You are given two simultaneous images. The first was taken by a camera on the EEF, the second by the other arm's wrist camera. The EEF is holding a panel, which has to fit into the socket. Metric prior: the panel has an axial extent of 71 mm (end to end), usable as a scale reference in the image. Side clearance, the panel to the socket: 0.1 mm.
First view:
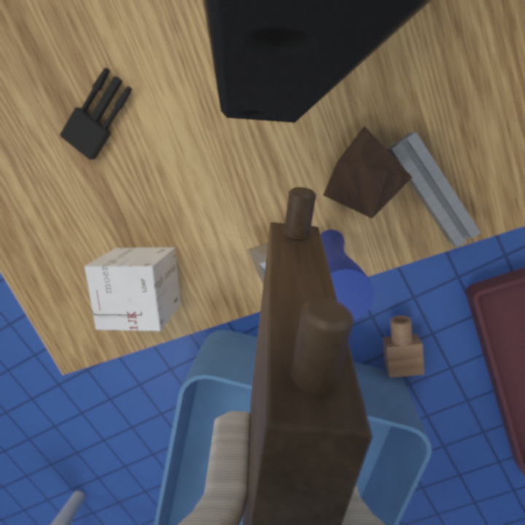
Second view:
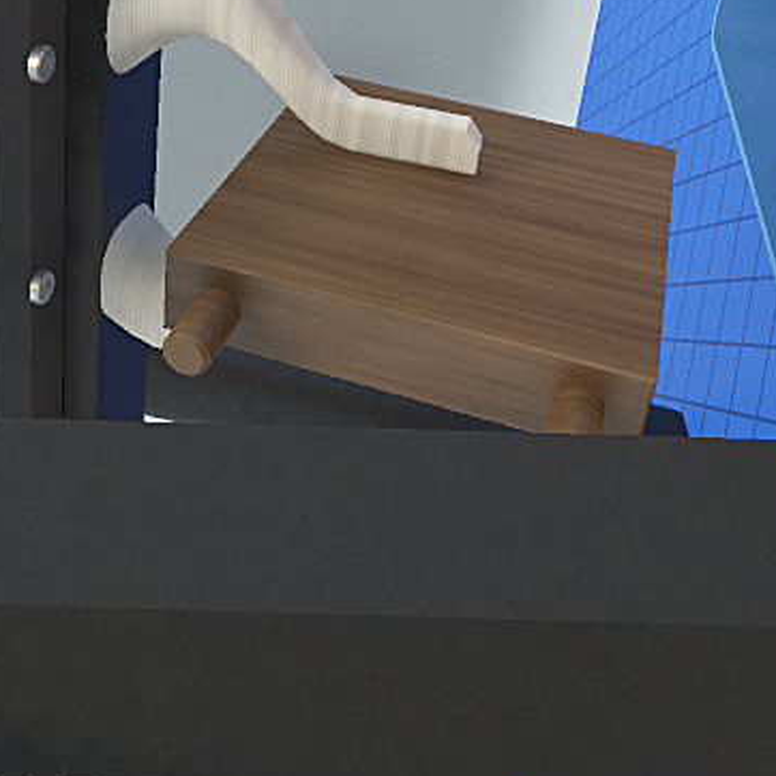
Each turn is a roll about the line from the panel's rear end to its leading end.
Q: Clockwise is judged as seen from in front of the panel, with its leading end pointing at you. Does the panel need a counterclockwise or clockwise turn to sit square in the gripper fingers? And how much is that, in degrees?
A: counterclockwise, 1°
